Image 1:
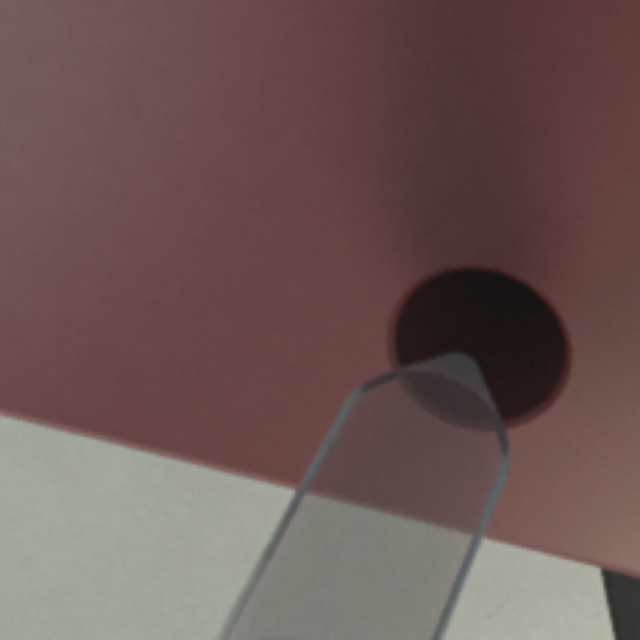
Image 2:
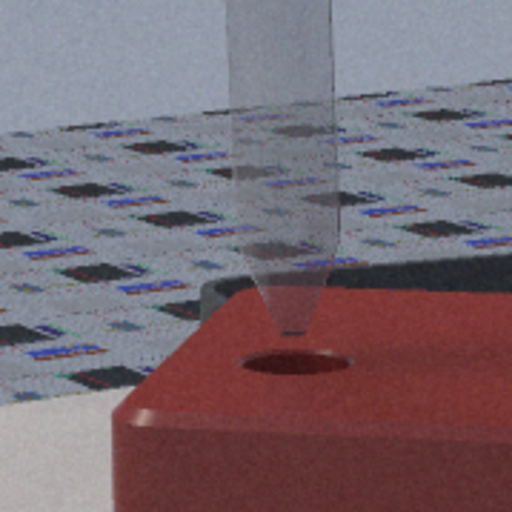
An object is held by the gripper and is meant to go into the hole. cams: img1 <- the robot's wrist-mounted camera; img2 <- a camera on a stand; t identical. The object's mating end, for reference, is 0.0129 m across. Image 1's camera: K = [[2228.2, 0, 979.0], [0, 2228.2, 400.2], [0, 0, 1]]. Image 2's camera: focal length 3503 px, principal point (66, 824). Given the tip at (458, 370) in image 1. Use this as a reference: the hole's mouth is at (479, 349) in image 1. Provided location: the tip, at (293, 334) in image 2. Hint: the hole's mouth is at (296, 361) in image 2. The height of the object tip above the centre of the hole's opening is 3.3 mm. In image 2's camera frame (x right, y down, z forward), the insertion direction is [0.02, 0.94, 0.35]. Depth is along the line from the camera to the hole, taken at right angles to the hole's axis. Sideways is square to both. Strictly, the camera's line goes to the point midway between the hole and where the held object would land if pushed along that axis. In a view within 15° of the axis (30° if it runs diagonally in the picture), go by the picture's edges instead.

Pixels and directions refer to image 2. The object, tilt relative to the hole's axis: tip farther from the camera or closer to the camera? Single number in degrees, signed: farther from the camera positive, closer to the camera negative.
-1
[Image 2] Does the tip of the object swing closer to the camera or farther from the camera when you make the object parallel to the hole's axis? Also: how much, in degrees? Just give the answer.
farther, 1°
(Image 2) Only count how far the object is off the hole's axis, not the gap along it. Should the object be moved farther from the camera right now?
No
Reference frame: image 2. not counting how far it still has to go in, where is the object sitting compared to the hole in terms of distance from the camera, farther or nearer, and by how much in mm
farther, 1.0 mm
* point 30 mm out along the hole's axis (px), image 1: (393, 544)
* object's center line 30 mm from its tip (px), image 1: (356, 590)
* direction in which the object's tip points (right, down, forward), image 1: [0.02, -0.50, 0.87]
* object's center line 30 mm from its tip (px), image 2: (282, 91)
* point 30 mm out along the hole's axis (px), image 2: (296, 120)
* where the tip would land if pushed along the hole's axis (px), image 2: (293, 359)
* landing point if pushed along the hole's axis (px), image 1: (466, 352)
